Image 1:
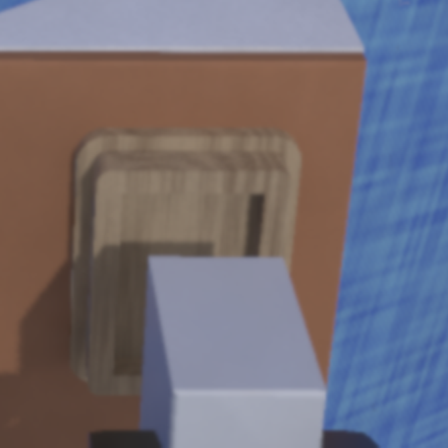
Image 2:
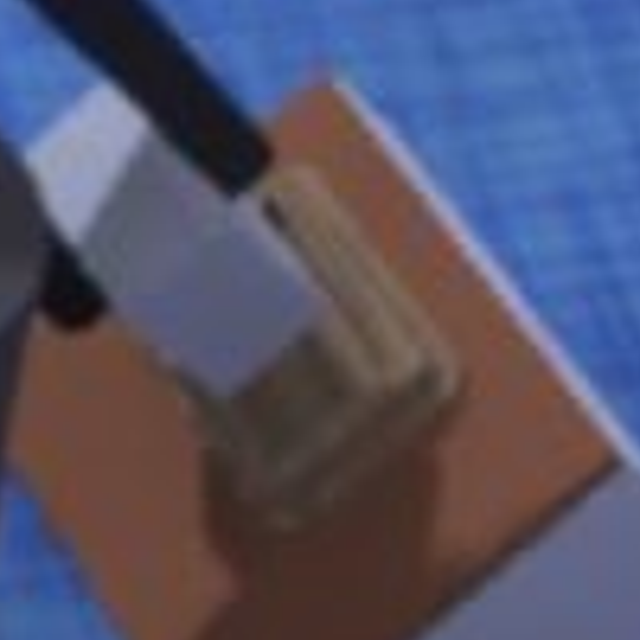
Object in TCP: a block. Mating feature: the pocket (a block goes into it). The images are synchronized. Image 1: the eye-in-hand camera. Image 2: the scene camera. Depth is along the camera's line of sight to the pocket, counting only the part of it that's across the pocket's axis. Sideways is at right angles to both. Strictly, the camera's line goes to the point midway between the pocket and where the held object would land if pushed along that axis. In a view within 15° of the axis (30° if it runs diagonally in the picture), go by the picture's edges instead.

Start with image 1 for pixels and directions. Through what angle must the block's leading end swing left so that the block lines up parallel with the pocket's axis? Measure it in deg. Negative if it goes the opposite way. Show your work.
Leading end at [208, 348]
10 mm back along its center line: [222, 409]
If it were straight, that would be at [222, 411]
The difference has a component of 0.0 px left
At about 9.25 px/mm, that's 0.0 / 9.25 = 0.0 mm
Its back end leans asin(0.0 / 10) = 0° that way
Answer: 0
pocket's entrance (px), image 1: [186, 287]
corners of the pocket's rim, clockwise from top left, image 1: [122, 193], [265, 193], [247, 376], [113, 376]
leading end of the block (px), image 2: [223, 279]
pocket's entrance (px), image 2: [270, 329]
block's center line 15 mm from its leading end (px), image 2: [152, 219]
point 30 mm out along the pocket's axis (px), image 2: [135, 217]
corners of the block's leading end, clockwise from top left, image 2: [118, 249], [222, 158], [332, 309], [225, 402]
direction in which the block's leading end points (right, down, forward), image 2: [0.58, 0.39, 0.72]
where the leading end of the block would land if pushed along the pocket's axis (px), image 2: [274, 321]
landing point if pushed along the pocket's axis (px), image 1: [194, 284]
